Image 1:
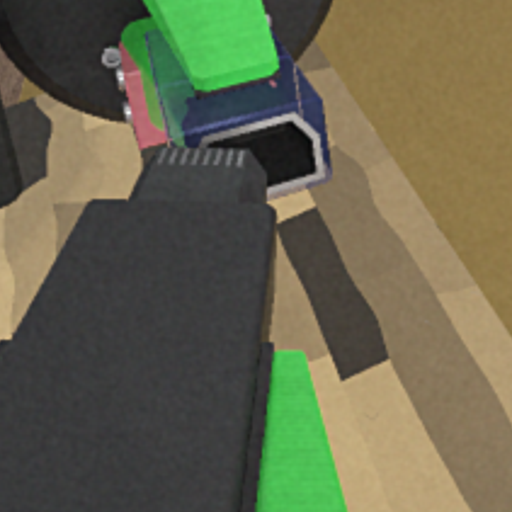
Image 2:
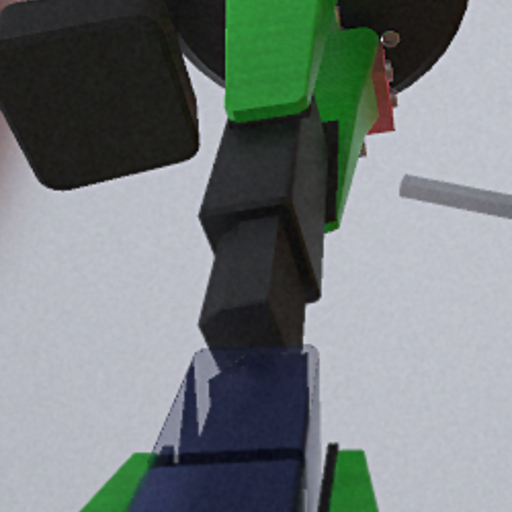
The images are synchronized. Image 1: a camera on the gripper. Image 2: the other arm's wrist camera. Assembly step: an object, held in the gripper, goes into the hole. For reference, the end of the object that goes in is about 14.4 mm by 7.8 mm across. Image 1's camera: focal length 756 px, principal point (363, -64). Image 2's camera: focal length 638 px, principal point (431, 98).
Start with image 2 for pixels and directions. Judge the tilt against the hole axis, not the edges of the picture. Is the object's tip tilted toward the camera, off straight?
No.

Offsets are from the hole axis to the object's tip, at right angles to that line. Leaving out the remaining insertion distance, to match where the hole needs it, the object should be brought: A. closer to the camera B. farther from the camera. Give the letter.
B

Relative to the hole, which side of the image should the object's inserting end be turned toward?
Left

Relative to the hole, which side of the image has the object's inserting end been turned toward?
Right

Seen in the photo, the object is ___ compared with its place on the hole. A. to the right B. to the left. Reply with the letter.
B
